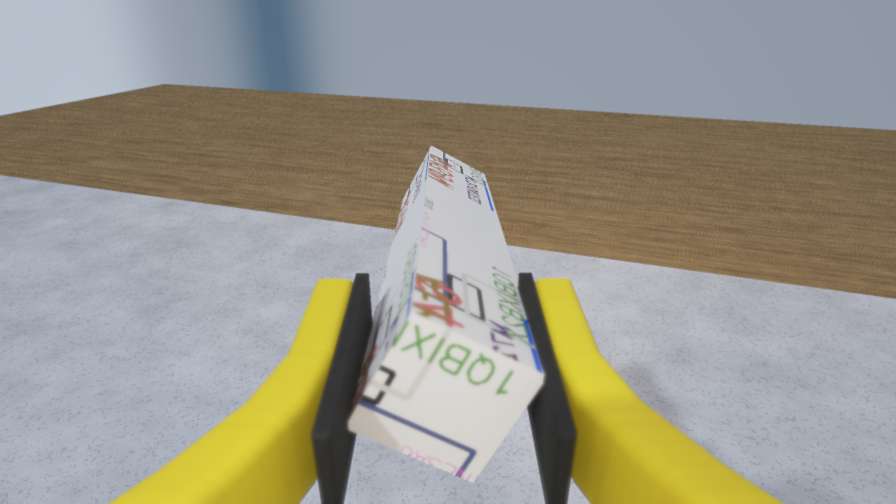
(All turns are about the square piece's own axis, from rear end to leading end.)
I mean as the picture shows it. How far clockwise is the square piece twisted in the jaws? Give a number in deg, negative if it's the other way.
+28
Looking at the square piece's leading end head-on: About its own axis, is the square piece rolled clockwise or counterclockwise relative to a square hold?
Counterclockwise
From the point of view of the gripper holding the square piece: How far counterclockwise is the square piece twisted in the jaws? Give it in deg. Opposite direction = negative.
-28
